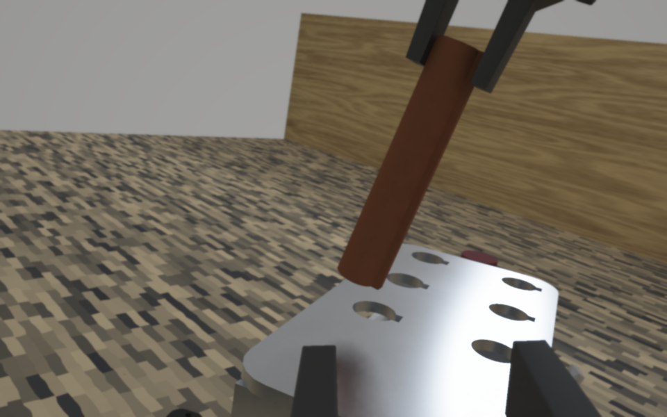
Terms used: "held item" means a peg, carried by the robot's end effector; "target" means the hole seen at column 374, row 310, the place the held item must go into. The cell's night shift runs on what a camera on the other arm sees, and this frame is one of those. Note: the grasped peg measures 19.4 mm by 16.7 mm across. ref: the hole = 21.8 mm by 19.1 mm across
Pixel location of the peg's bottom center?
(355, 276)
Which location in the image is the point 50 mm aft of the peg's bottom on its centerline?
(406, 163)
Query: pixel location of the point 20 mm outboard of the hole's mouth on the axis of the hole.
(382, 267)
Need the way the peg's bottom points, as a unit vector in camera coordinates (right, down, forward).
[-0.37, 0.89, 0.25]
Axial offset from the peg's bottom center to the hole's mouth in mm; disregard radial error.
18.4 mm
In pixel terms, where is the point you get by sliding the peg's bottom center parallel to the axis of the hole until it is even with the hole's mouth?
(348, 318)
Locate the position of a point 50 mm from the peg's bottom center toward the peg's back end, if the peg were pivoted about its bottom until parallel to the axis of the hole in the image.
(378, 155)
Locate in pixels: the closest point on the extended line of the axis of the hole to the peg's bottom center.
(382, 271)
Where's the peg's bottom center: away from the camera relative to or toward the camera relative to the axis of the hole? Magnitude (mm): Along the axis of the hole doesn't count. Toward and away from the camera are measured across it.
toward, 12.7 mm
